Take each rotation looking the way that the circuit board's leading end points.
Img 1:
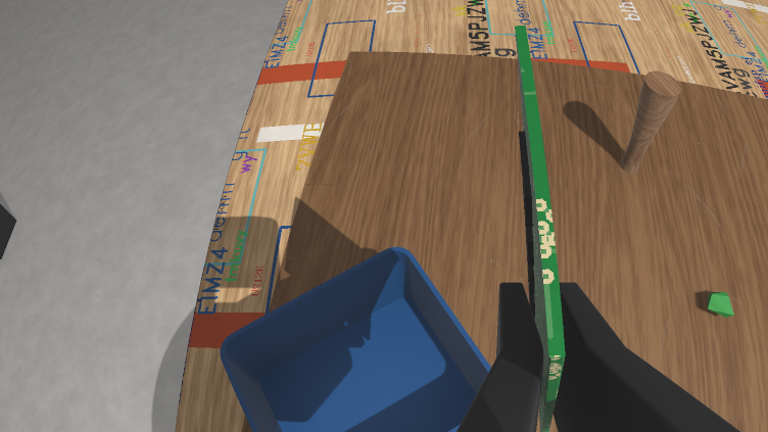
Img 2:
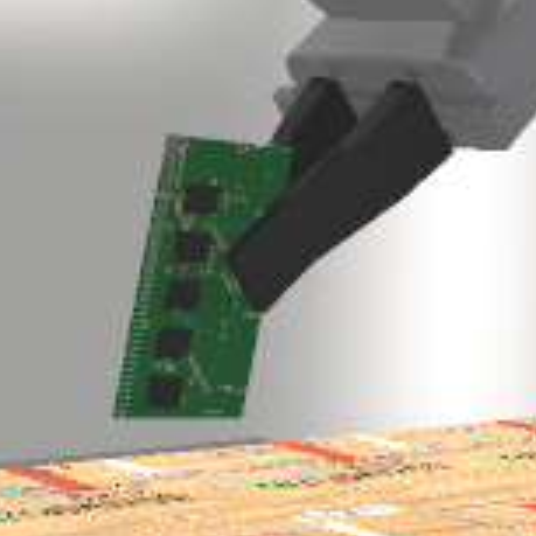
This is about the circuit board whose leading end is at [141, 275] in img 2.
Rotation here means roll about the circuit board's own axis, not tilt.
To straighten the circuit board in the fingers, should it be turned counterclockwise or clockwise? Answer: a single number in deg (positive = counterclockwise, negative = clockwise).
-9.2
